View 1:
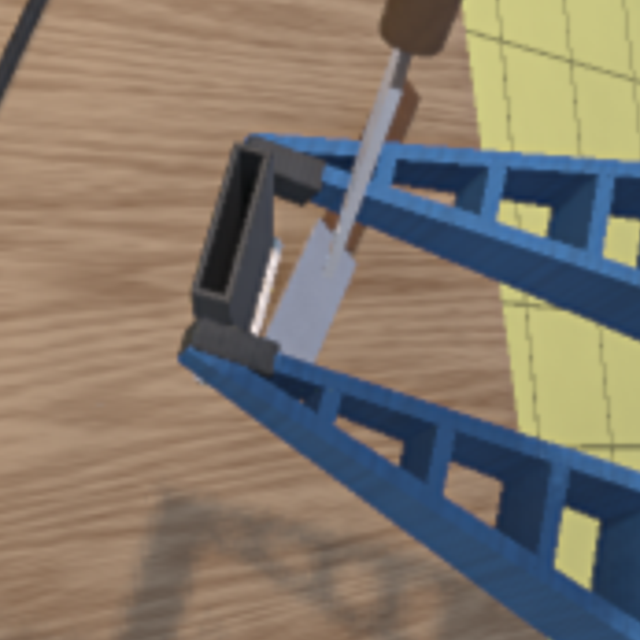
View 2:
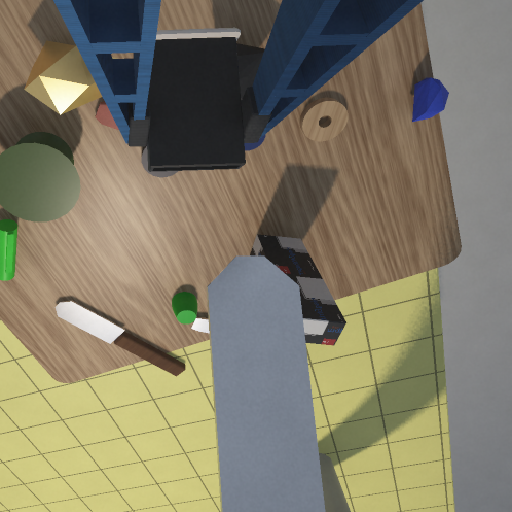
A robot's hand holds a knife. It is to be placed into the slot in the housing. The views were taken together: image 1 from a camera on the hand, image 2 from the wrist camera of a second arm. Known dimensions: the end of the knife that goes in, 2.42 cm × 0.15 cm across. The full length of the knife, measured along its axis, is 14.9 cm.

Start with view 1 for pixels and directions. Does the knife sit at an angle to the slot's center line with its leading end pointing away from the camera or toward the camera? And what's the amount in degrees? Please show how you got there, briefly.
Leading end at (340, 226)
50 mm back along its center line: (393, 78)
If it were straight, that would be at (350, 74)
The difference has a component of 2.8 px toward the camera
At about 6.74 px/mm, that's 2.8 / 6.74 = 0.4 mm
Its rear end leans asin(0.4 / 50) = 0° that way
Answer: 0°
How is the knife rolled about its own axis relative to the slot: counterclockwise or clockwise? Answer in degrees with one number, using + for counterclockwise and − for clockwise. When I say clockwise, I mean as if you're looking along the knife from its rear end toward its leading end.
-2
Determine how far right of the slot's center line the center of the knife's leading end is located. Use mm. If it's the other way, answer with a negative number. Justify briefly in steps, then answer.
Leading end at (340, 226), slot at (232, 219)
Gap along the axis ≈ 28.8 mm
Pushed straight in, it lands at (336, 293)
Its miss has a component of 103.6 px right
Scale that way ≈ 5.75 px/mm
Offset = 103.6 / 5.75 = 18.0 mm
Answer: 18.0
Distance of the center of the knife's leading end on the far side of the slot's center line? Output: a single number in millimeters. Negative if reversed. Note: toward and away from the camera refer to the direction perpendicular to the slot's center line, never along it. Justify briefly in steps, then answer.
View 1: leading end at (340, 226), slot at (232, 219)
View 2: leading end at (249, 256), slot at (195, 168)
Let g be the gap along the axis, d the offset away from view 1's camera, and s the offset to the right in view 1
s ≈ 18.0 mm
In view 1 it looks -2.2 mm out along the axis: 0.4 g + 0.91 d - 0.07 s = -2.2
In view 2 it looks 24.4 mm out along the axis: 0.98 g + 0.01 d - 0.2 s = 24.4
Solving: g = 28.7 mm, d = -13.7 mm
Answer: -13.7
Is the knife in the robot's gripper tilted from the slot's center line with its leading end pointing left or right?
left
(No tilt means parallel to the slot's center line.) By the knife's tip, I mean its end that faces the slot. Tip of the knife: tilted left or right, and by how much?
Left by 6°
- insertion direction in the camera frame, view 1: [0.05, 0.54, 0.84]
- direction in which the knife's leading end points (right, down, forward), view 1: [-0.06, 0.53, 0.84]
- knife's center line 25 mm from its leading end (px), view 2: (258, 354)
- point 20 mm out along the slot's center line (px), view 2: (199, 230)
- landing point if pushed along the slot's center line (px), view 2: (241, 151)
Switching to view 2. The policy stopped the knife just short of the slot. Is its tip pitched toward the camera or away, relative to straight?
Its tip is pitched away from the camera.
